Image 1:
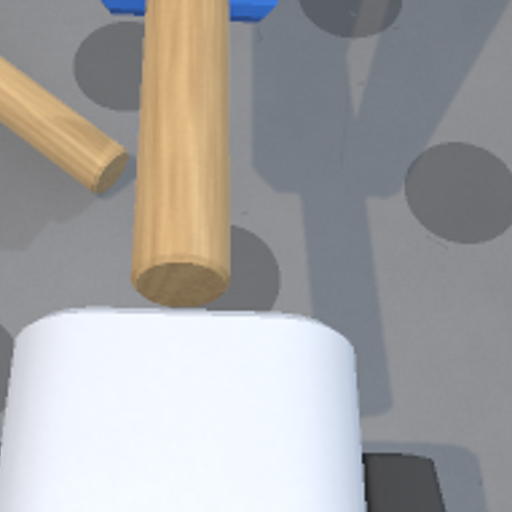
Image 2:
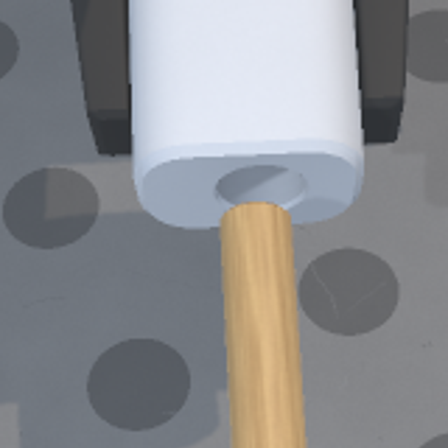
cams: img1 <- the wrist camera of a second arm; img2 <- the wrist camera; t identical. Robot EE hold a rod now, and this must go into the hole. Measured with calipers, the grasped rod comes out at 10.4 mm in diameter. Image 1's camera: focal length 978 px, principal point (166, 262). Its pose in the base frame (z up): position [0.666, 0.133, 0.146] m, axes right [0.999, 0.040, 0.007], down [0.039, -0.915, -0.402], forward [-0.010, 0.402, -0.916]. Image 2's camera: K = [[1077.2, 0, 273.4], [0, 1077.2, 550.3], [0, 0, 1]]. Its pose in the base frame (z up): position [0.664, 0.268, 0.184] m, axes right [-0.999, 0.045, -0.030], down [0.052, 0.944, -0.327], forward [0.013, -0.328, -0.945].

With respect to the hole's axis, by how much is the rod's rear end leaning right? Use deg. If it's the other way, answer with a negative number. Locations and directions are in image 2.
1
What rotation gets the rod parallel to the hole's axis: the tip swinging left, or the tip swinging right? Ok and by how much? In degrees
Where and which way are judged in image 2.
right, 1 degree
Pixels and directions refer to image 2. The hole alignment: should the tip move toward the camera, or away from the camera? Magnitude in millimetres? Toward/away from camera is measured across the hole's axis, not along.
away, 4 mm
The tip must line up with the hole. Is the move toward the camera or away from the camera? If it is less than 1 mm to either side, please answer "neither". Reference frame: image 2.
away
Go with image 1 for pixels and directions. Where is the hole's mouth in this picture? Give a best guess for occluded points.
(167, 357)
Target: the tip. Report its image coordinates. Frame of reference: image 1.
(180, 285)
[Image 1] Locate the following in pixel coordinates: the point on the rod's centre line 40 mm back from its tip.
(187, 10)
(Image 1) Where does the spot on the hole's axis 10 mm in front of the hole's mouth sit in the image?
(171, 274)
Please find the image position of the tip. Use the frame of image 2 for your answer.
(255, 217)
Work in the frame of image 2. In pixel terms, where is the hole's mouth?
(261, 190)
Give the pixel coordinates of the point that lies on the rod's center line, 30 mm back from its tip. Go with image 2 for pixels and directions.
(267, 416)
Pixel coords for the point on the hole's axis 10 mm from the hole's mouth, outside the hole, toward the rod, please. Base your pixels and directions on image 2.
(264, 253)
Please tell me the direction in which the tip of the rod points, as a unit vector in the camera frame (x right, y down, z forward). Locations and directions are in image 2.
[-0.06, -0.98, 0.19]
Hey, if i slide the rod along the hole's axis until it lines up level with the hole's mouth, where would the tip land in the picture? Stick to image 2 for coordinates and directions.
(253, 177)
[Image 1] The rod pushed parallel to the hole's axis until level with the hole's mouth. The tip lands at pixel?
(178, 339)
